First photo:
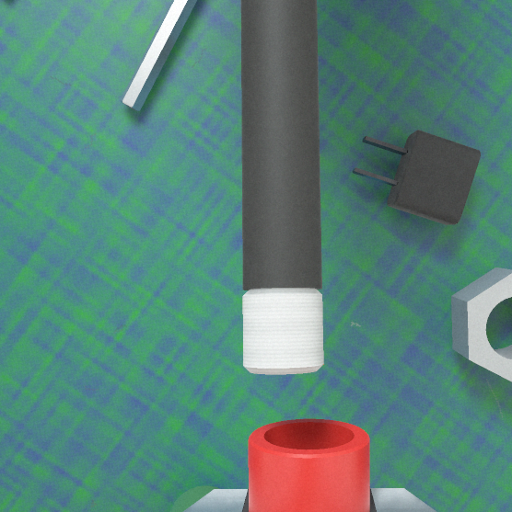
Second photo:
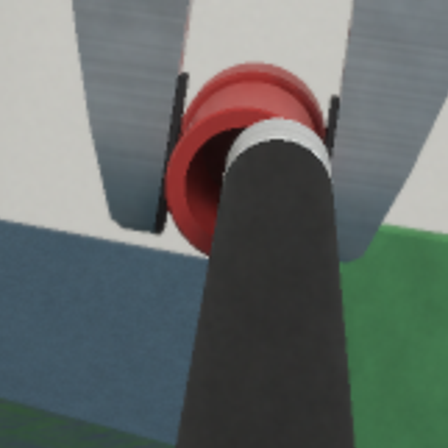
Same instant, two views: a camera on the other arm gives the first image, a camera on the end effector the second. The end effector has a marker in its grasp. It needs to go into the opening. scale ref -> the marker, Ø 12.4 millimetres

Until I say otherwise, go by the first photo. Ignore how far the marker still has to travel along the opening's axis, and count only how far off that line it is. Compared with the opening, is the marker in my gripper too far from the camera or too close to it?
It's too close to the camera.
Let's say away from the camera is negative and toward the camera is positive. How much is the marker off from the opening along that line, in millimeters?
+4.1 mm
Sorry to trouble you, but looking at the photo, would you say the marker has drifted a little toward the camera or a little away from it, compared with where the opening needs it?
toward
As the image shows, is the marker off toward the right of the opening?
No
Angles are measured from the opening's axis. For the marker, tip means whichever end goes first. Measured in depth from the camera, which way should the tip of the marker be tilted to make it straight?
Away from the camera
